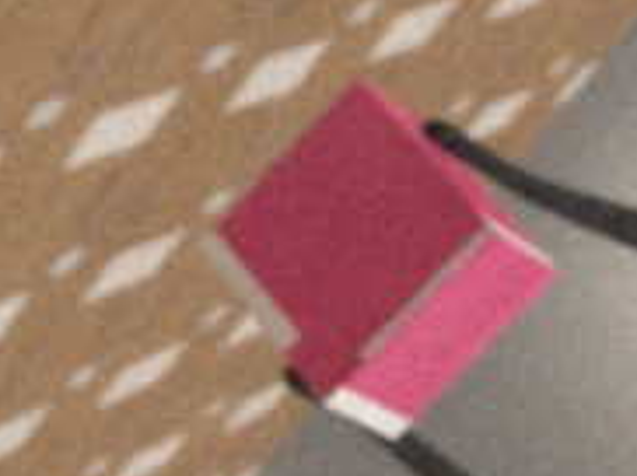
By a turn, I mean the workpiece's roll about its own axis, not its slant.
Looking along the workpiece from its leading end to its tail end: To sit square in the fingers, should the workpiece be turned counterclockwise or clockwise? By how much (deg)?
17.8° counterclockwise
